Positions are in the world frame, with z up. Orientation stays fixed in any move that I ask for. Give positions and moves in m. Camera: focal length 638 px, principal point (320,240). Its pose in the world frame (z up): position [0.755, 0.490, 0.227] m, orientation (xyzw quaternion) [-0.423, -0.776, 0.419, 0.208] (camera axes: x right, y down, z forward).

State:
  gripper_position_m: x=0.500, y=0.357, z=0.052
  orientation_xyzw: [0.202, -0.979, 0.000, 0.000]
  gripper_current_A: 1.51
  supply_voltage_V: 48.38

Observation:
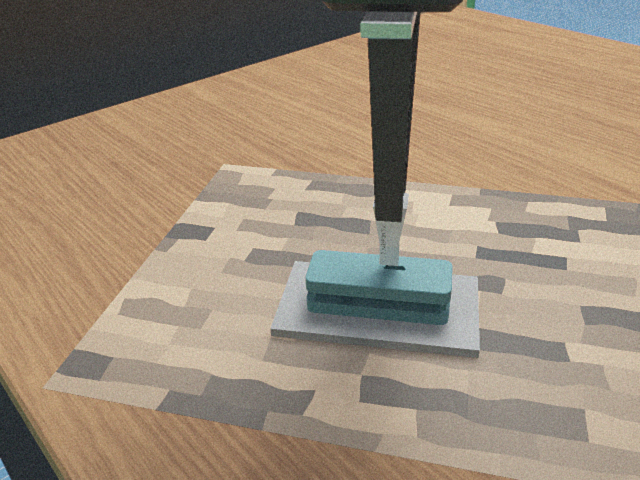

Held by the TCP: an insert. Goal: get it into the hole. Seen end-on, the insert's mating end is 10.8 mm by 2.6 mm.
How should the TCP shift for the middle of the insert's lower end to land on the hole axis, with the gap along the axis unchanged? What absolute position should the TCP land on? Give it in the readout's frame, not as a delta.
x=0.498, y=0.360, z=0.052
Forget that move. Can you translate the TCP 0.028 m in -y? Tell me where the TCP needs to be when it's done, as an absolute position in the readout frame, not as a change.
x=0.500, y=0.329, z=0.052
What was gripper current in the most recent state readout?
1.51 A
